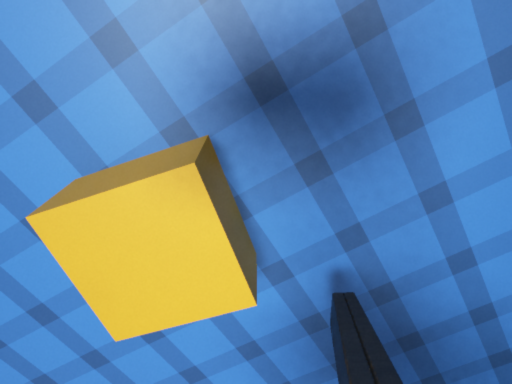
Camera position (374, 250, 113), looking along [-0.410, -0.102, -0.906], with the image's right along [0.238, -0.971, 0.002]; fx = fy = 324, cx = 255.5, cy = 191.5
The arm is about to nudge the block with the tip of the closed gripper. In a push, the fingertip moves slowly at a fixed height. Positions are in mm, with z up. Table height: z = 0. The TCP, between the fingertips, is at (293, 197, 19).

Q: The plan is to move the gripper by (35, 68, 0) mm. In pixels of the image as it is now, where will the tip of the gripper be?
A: (174, 184)

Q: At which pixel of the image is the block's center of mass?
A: (161, 239)

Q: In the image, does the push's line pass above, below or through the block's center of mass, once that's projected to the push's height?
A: Above it

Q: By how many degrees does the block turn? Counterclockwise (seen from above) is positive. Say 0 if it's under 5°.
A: 18

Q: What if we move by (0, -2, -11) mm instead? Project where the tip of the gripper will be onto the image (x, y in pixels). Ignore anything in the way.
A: (338, 285)
